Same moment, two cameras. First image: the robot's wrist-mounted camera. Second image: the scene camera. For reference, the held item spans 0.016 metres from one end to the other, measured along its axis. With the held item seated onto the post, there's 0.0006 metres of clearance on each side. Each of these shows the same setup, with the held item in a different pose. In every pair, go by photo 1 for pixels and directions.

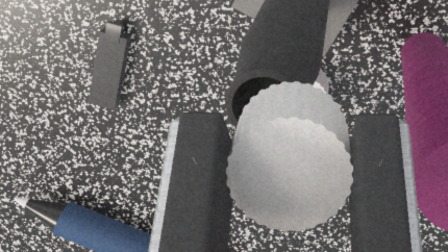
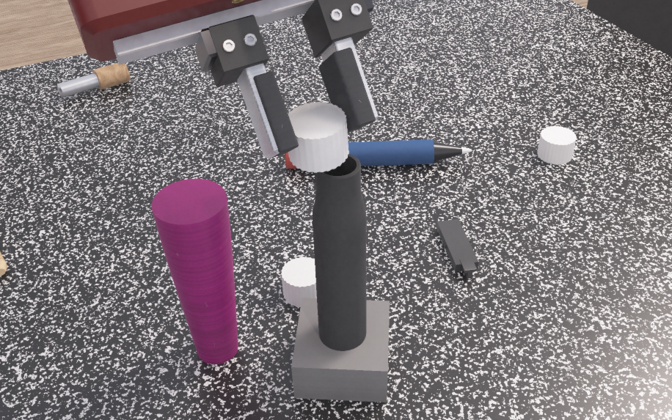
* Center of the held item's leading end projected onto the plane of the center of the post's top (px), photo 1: [295, 117]

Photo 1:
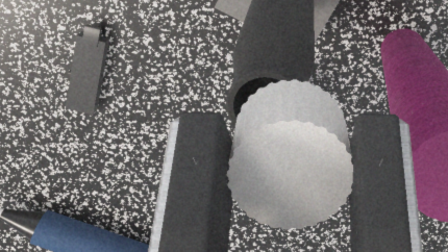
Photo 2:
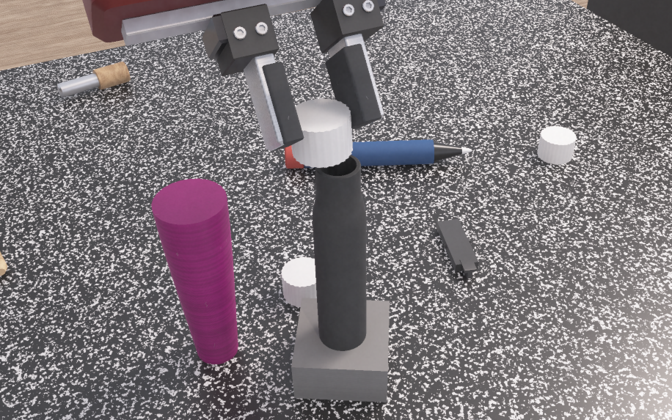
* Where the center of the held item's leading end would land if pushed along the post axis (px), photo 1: [292, 109]

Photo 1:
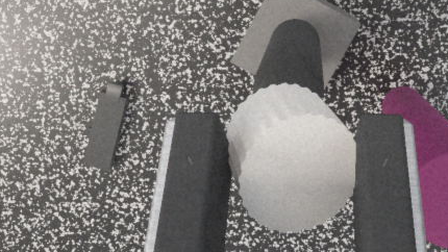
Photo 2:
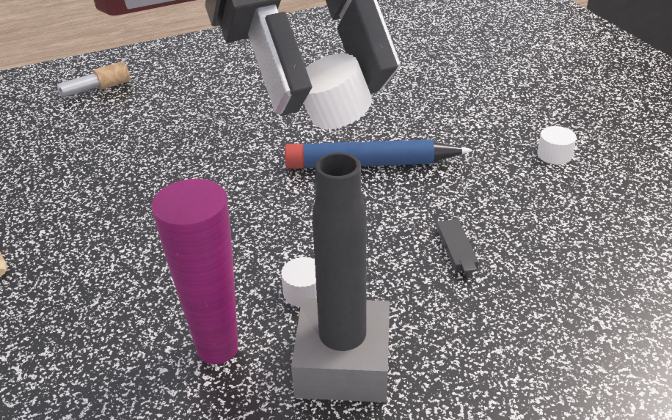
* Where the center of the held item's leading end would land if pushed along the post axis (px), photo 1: [286, 95]

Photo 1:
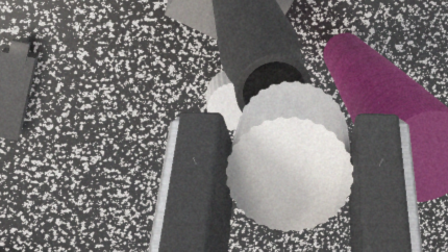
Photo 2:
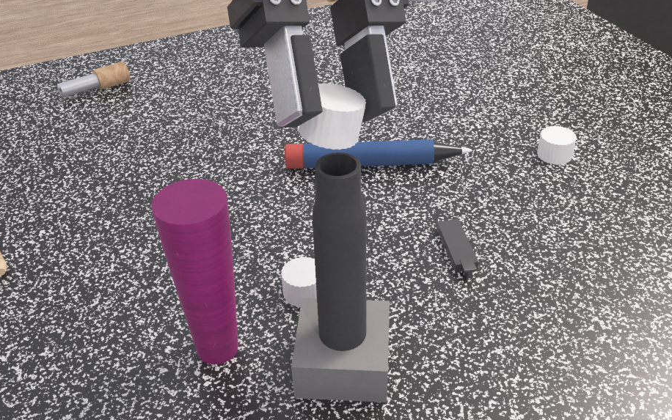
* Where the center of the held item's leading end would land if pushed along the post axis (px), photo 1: [282, 106]

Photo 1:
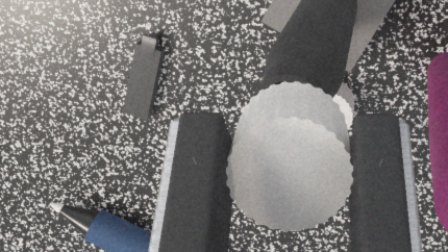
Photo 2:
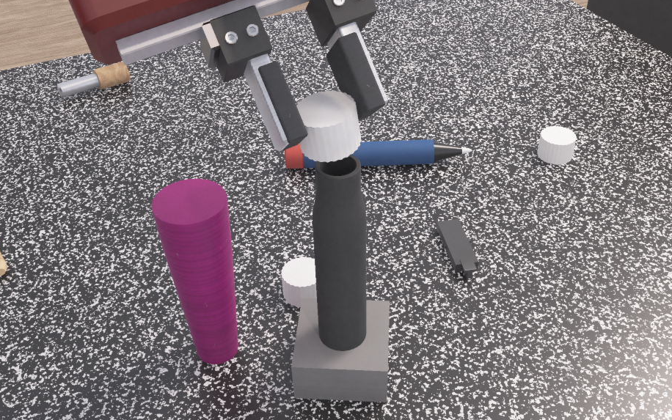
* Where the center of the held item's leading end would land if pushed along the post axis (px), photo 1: [301, 107]
